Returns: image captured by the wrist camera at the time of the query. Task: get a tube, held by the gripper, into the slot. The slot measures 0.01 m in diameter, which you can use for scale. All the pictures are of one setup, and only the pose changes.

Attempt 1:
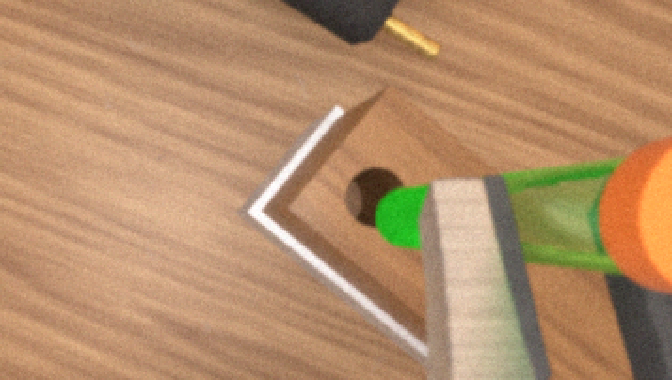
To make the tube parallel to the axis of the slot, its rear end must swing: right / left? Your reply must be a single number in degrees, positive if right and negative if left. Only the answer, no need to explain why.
0
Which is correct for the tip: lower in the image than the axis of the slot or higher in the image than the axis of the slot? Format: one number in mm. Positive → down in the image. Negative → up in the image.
3.4
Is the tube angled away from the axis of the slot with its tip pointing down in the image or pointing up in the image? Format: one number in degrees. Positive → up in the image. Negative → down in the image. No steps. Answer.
0
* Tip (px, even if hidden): x=405, y=217
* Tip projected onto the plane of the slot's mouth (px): x=378, y=218

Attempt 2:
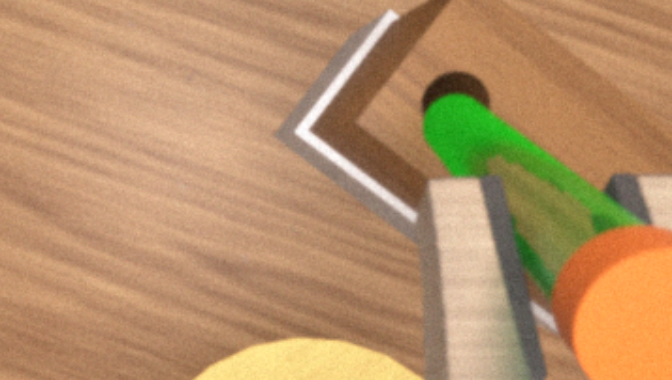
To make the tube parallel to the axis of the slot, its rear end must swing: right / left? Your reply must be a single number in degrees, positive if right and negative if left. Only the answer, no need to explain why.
6
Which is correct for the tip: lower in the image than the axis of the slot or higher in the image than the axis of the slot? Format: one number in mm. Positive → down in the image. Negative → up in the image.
2.8
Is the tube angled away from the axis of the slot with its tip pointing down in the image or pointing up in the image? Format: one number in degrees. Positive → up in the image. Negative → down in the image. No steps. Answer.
10
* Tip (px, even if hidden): x=453, y=124
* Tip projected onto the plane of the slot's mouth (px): x=450, y=125

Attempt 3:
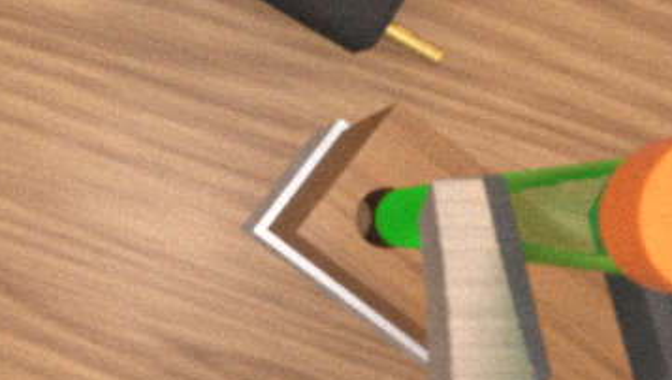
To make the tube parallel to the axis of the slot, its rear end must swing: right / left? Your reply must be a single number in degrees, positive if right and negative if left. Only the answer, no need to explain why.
0
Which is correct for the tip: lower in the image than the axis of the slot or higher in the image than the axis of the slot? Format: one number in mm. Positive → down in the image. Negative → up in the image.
0.0
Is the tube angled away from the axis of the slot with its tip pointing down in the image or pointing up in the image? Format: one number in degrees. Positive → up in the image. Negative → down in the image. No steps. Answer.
0
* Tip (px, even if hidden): x=405, y=217
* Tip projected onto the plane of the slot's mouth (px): x=386, y=217

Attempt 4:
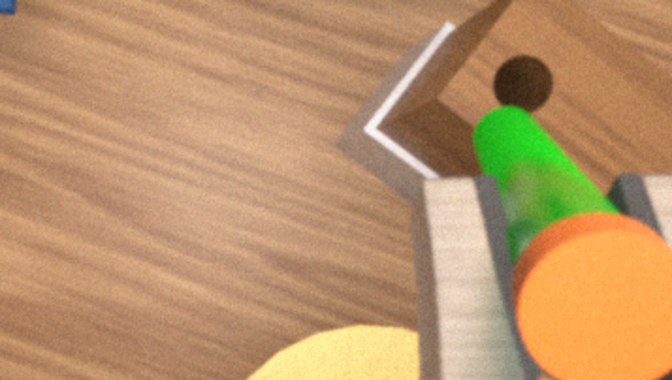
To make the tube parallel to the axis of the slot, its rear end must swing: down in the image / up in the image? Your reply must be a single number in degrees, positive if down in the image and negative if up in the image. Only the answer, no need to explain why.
-7
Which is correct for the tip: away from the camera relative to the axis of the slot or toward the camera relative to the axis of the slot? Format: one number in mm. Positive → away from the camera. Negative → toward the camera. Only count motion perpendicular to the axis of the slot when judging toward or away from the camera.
-14.8
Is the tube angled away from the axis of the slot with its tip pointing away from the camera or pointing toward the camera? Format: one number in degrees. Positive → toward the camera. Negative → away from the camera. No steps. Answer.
-16
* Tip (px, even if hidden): x=505, y=137
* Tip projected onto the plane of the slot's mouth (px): x=451, y=151

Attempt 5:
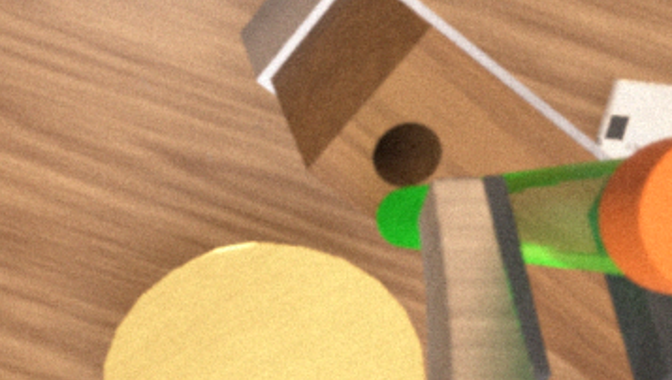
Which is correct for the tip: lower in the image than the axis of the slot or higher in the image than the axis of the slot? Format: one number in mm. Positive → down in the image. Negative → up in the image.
8.9
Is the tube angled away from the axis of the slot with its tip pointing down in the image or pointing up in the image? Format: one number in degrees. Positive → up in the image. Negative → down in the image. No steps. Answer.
-22
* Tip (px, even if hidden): x=405, y=217
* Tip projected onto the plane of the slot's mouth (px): x=402, y=212

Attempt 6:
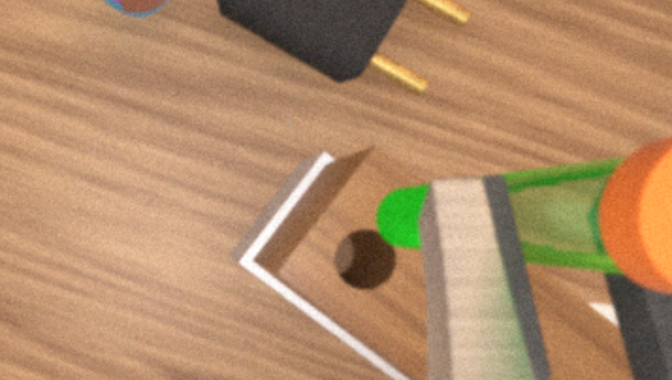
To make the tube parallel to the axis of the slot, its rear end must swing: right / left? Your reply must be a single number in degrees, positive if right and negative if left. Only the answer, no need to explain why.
0
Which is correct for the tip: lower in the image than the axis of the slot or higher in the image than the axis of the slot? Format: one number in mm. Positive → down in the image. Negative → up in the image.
-6.8
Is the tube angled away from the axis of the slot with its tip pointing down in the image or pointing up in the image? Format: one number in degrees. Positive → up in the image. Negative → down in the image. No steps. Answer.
0
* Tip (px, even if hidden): x=405, y=217
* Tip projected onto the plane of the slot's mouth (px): x=383, y=218
